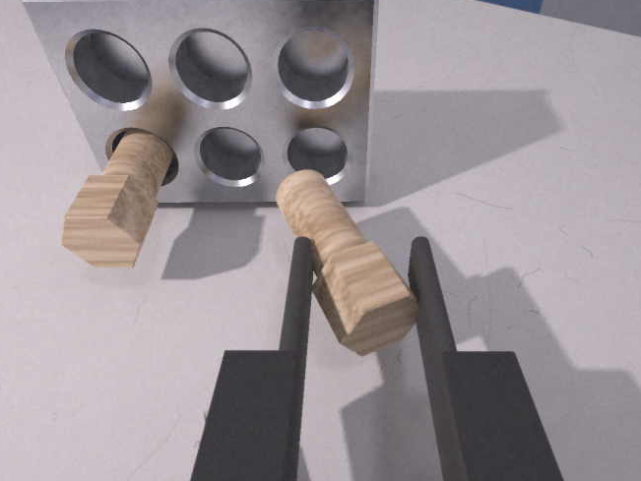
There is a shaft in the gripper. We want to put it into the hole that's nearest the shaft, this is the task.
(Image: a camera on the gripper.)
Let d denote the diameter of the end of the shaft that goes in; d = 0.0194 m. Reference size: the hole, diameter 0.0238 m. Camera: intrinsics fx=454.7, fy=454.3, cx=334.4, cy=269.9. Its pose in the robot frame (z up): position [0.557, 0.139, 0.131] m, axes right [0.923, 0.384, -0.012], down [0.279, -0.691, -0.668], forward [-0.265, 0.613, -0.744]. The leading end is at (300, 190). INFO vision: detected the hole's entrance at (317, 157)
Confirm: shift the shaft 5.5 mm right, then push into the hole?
No. Swing the shaft's rear end 24 deg left, pivoting on its leading end. Then make that move, and push it straight in.
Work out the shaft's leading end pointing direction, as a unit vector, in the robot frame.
[-0.72, 0.69, 0.02]
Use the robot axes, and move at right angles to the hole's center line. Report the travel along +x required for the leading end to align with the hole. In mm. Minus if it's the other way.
5.2
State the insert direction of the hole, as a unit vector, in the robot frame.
[-0.38, 0.93, 0.00]
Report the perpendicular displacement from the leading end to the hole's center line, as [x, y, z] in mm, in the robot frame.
[5.2, 2.1, 0.4]
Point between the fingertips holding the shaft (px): (360, 257)
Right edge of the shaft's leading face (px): (321, 186)
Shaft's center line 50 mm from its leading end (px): (360, 289)
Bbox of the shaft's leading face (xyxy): [278, 170, 321, 208]
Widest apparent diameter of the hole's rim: 61 px
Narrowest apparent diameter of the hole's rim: 52 px
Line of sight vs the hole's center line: 34 deg
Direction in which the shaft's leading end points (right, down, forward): [-0.40, -0.69, 0.60]
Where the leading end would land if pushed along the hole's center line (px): (303, 158)
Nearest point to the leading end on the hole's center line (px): (315, 189)
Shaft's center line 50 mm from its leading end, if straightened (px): (290, 299)
